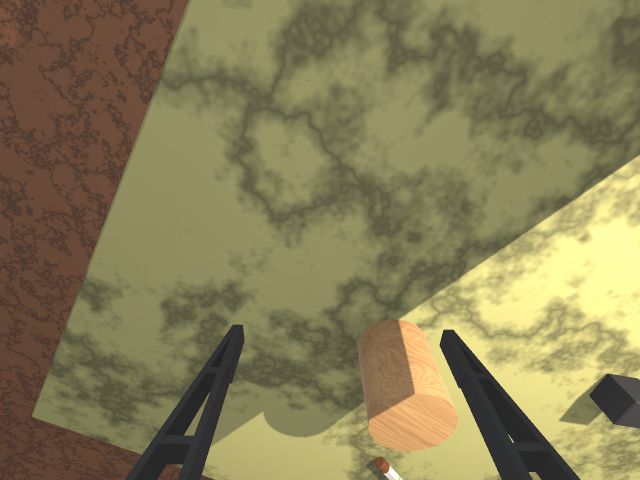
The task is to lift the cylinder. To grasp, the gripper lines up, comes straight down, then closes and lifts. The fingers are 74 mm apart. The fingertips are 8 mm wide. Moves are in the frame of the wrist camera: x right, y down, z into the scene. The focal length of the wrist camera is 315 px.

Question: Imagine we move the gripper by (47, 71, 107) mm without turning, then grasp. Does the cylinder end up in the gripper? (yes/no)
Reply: yes

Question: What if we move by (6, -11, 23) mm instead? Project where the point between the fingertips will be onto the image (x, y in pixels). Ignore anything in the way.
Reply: (351, 294)

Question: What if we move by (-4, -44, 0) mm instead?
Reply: (332, 218)

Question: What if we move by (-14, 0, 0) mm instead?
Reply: (305, 335)

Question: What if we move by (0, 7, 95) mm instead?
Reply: (332, 303)

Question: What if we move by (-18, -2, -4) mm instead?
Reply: (293, 332)

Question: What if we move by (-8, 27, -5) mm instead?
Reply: (320, 413)

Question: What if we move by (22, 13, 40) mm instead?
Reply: (381, 336)

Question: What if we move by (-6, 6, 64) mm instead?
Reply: (324, 312)
